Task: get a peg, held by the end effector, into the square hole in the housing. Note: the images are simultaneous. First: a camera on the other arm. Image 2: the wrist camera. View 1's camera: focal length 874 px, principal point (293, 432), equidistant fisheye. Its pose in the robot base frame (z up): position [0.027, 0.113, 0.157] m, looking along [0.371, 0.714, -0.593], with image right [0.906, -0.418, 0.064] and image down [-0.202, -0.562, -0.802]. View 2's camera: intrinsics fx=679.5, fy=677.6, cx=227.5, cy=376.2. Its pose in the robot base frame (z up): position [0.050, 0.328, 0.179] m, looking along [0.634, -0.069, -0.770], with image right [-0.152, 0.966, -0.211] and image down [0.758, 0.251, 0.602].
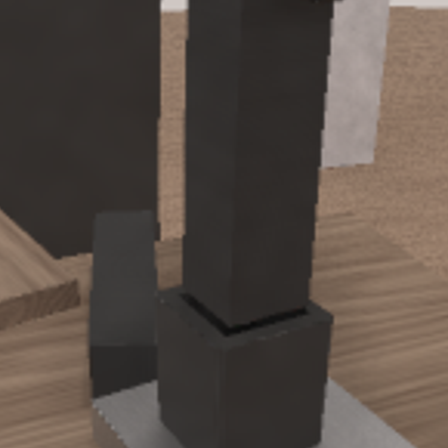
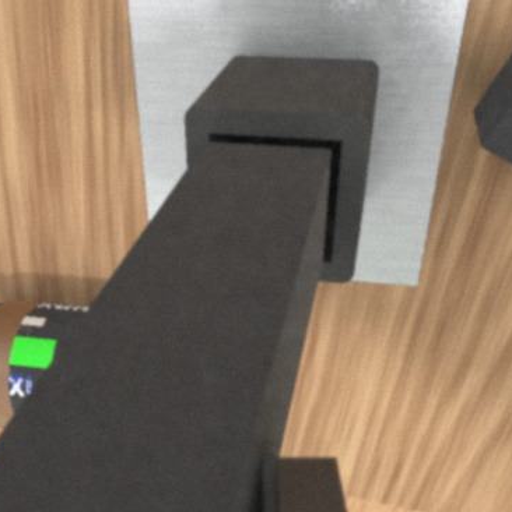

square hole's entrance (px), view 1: (243, 303)
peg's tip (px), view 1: (244, 299)
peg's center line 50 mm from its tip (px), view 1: (252, 132)
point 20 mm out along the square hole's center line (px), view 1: (245, 240)
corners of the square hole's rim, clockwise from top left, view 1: (176, 294), (258, 274), (311, 313), (226, 337)
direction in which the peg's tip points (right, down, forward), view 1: [-0.06, 0.80, 0.59]
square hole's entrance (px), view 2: (272, 200)
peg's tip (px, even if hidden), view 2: (267, 203)
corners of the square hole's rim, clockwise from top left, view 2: (208, 132), (342, 140), (331, 263), (212, 252)
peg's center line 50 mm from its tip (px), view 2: (215, 327)
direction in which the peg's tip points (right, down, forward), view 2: [0.21, -0.60, 0.77]
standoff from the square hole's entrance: 1.8 mm
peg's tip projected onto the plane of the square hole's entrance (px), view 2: (268, 200)
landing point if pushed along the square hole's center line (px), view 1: (244, 305)
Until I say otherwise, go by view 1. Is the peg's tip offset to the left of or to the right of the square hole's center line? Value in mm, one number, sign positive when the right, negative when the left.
+0.5
